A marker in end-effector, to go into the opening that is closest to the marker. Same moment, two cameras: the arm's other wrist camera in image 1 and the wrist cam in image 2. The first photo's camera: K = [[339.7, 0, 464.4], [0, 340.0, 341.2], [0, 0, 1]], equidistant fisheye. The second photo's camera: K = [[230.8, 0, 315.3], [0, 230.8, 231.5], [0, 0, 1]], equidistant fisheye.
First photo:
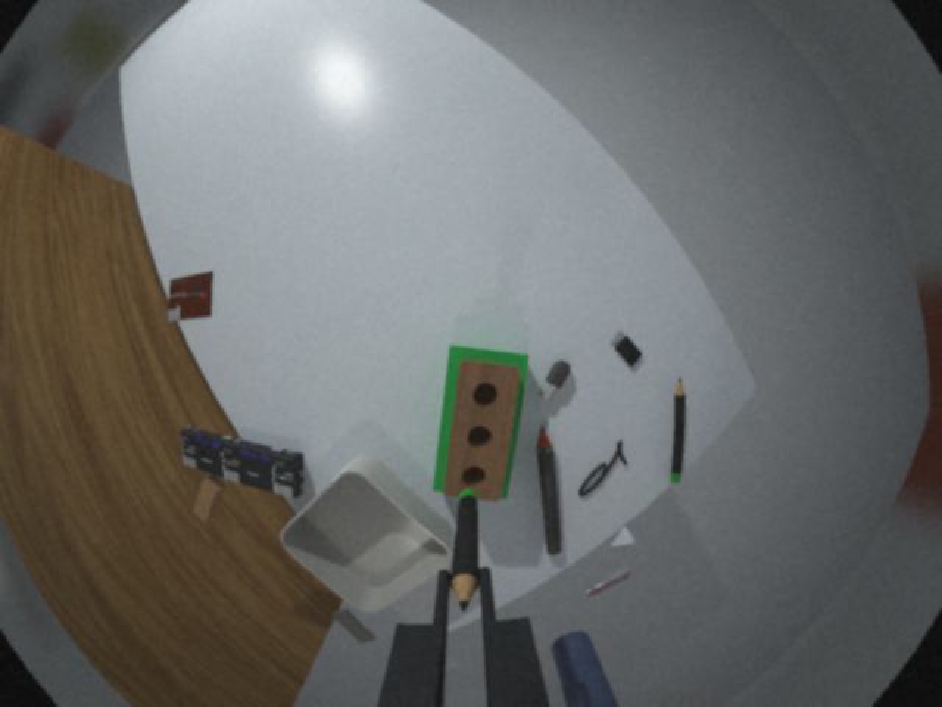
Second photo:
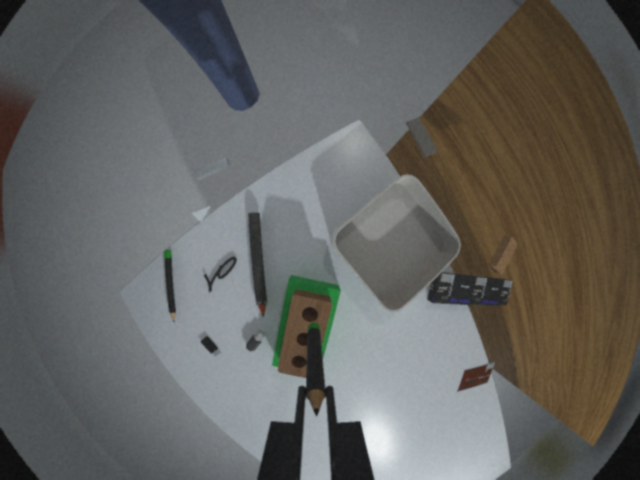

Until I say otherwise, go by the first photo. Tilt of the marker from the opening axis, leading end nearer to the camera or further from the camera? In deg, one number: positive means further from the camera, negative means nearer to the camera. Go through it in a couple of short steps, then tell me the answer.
Leading end at (468, 496)
50 mm back along its center line: (467, 529)
If it were straight, that would be at (469, 533)
The difference has a component of 3.5 px nearer to the camera
At about 1.4 px/mm, that's 3.5 / 1.4 = 2.5 mm
Its rear end leans asin(2.5 / 50) = 3° that way, so its leading end points further from the camera
Answer: 3
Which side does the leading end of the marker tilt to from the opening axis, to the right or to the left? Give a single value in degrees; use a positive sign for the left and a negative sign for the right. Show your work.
Leading end at (468, 496)
50 mm back along its center line: (467, 529)
If it were straight, that would be at (469, 533)
The difference has a component of 2.0 px to the left
At about 1.74 px/mm, that's 2.0 / 1.74 = 1.1 mm
Its rear end leans asin(1.1 / 50) = 1° that way, so its leading end points to the right
Answer: -1
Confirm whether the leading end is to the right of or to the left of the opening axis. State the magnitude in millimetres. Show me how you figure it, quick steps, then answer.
Leading end at (468, 496), opening at (474, 477)
Gap along the axis ≈ 37.9 mm
Pushed straight in, it lands at (467, 476)
Its miss has a component of 6.1 px to the left
Scale that way ≈ 1.23 px/mm
Offset = 6.1 / 1.23 = 5.0 mm
Answer: left, 5.0 mm
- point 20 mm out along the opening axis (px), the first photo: (474, 487)
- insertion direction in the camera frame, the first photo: [0.00, 0.00, 1.00]
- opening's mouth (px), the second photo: (309, 314)
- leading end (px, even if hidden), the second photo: (313, 327)
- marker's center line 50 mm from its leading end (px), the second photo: (314, 353)
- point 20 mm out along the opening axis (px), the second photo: (309, 320)
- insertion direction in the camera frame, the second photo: [0.00, 0.00, 1.00]
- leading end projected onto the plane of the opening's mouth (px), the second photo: (314, 315)
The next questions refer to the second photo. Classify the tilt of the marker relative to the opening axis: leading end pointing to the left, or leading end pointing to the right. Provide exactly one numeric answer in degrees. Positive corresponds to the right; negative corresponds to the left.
-1
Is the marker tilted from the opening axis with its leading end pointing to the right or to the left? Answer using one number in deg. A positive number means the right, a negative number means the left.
-1
